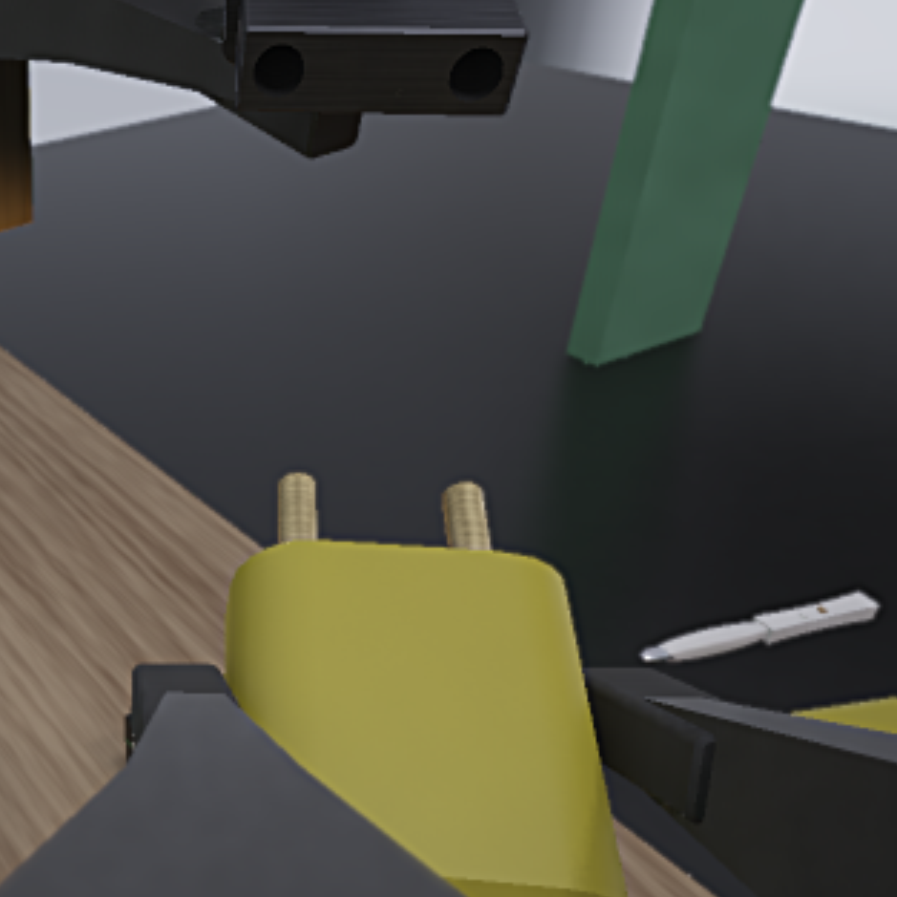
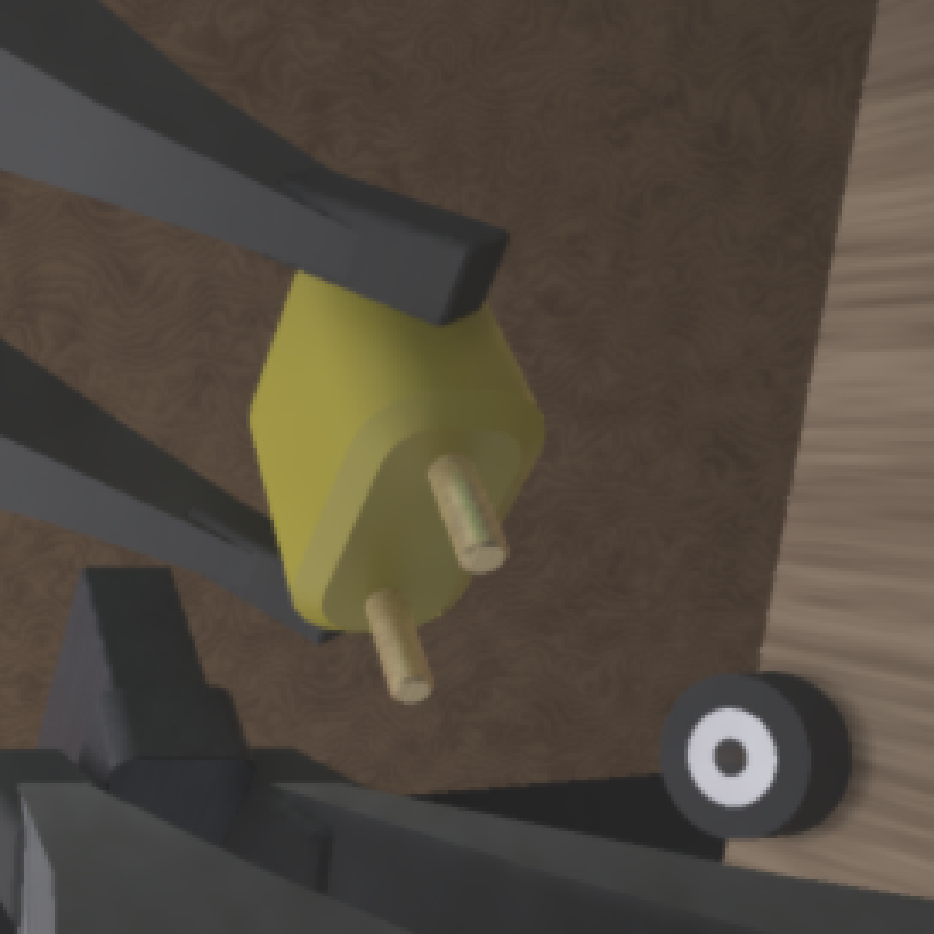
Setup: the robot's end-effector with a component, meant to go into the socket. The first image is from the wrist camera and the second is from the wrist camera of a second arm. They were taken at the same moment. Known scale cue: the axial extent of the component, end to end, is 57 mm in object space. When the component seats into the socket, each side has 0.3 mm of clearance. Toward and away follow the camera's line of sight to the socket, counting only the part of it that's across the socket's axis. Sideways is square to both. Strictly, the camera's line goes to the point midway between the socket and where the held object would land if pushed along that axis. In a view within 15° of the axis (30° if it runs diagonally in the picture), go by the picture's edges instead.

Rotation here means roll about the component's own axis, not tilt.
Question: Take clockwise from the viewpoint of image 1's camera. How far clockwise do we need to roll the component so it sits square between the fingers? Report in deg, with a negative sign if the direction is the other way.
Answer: 1
